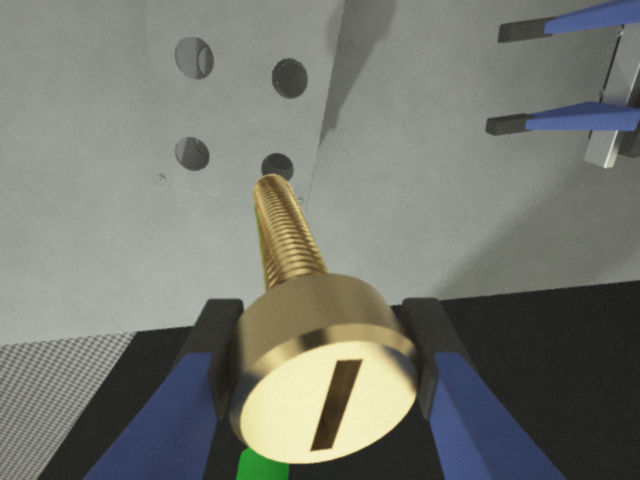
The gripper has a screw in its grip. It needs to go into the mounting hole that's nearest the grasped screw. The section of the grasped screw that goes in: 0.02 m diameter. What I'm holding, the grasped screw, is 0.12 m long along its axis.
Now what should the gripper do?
Tilt the screw's back end 10 degrees left and 3 degrees up in the image, pivoting on its tip. Move the screw 1.9 mm up in the image. Then push it straight in.

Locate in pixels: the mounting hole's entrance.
(277, 169)

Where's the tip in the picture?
(272, 192)

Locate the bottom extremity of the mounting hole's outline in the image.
(278, 185)

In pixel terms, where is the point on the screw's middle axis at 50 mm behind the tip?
(284, 236)

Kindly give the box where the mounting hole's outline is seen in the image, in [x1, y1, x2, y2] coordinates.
[260, 153, 293, 185]

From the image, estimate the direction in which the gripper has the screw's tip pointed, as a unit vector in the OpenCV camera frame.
[-0.23, -0.47, 0.86]

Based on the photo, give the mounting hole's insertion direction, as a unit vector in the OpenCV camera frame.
[-0.05, -0.43, 0.90]

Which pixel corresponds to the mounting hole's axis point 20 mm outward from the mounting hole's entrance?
(274, 177)

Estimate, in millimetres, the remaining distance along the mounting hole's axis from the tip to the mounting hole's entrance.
Hard to tell when looking along the axis: roughly 35 to 57 mm. A side view would help.

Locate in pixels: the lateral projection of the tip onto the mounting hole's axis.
(271, 188)

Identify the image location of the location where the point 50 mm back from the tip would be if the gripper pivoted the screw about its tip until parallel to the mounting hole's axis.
(260, 232)

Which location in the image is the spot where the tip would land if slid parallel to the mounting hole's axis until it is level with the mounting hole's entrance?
(277, 172)
